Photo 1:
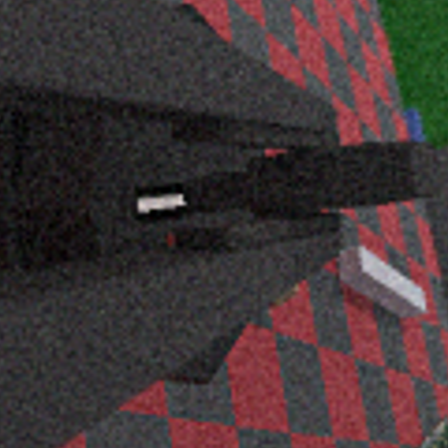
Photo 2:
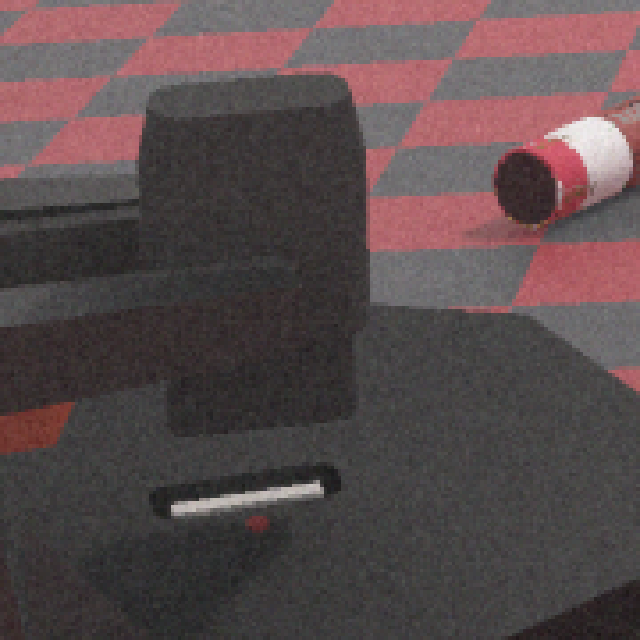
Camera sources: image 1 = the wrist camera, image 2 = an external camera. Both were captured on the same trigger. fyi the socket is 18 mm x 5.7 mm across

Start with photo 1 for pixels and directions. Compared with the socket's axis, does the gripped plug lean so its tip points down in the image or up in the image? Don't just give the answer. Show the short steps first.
Tip at (214, 194)
30 mm back along its center line: (409, 171)
If it were straight, that would be at (409, 189)
The difference has a component of 18.6 px up in the image
At about 7.18 px/mm, that's 18.6 / 7.18 = 2.6 mm
Its back end leans asin(2.6 / 30) = 5° that way, so its tip points down in the image
Answer: Down

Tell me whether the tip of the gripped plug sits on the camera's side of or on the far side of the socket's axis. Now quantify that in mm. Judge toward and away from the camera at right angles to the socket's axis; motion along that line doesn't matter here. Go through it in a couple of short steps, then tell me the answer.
Photo 1: tip at (214, 194), socket at (166, 202)
Photo 2: tip at (261, 416), socket at (246, 491)
Let g be the gap along the axis, d the offset away from photo 1's camera, and s the offset downward in photo 1
s ≈ -1.1 mm
In photo 1 it looks 7.3 mm out along the axis: 0.87 g + 0.49 d = 7.3
In photo 2 it looks 1.8 mm across the axis (right is positive): 0.99 d + 0.11 s = 1.8
Solving: g = 7.3 mm, d = 1.9 mm
Answer: Far side, 1.9 mm

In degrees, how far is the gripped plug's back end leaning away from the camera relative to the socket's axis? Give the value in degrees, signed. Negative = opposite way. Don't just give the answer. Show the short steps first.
If it were straight, the gripped plug would be seen about 64° from end-on
It's seen about 65° from end-on
Its back end leans 65 - 64 = 1° away from the camera, so its tip points towards the camera
Answer: 1
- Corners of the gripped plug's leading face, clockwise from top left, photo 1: (186, 176), (236, 176), (239, 209), (190, 214)
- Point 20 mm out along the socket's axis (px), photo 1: (288, 200)
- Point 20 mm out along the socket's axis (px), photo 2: (236, 308)
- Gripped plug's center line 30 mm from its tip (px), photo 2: (250, 120)
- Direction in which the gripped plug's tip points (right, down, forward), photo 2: [0.02, 0.93, 0.38]
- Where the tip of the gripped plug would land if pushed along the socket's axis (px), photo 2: (264, 481)
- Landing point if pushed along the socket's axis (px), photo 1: (172, 195)
